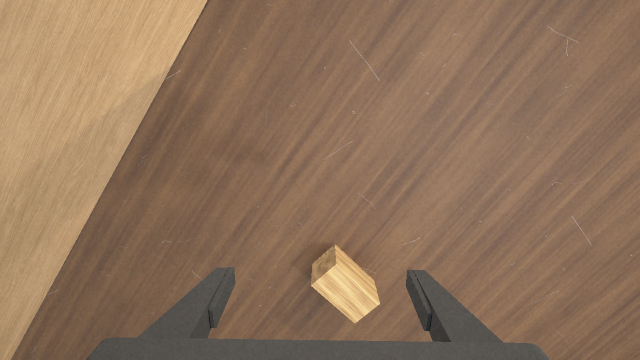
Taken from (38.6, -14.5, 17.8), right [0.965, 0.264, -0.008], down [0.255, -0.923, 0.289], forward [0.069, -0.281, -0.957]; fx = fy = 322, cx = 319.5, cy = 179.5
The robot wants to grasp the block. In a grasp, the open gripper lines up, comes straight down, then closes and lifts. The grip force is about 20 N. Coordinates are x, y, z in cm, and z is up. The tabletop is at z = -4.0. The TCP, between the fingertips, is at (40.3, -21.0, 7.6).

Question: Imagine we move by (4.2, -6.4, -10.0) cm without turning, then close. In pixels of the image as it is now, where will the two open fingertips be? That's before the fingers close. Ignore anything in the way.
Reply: (311, 283) and (396, 284)

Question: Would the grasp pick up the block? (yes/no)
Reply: yes
